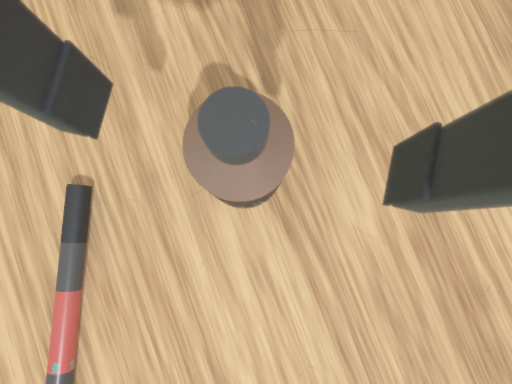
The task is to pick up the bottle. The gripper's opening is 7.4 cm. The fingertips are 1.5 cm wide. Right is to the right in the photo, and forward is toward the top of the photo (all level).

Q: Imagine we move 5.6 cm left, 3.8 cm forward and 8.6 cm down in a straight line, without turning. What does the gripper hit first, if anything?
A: The bottle
